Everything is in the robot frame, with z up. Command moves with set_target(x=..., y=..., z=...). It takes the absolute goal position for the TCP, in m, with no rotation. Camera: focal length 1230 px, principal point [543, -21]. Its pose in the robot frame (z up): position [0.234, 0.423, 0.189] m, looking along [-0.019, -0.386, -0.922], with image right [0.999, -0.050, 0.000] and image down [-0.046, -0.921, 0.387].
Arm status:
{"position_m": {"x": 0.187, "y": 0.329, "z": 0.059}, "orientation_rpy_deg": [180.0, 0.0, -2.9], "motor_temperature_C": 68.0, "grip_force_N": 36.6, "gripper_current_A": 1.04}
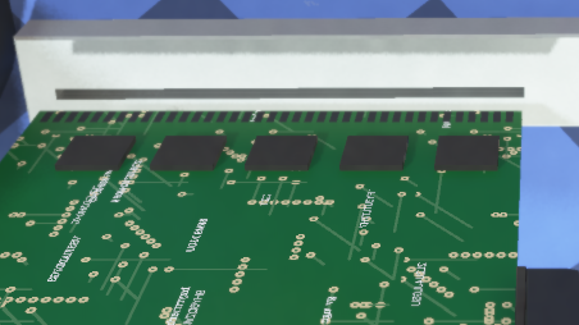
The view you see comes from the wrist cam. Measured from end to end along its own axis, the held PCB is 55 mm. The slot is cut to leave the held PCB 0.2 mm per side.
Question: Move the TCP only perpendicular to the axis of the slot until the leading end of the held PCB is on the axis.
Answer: set_target(x=0.187, y=0.329, z=0.059)
